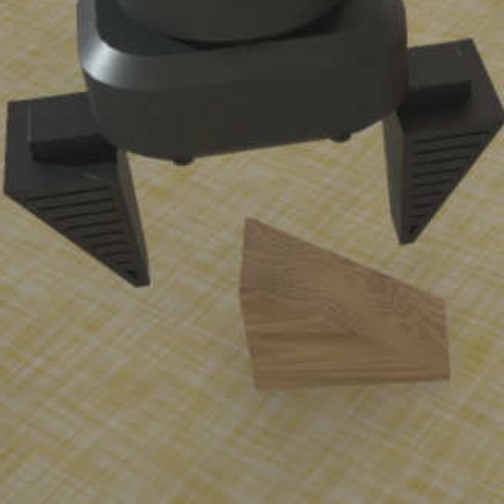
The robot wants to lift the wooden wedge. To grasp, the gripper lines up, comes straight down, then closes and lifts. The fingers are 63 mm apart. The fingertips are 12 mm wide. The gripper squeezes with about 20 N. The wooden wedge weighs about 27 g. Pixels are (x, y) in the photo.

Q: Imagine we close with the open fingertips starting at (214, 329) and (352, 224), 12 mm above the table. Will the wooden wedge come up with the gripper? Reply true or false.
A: false
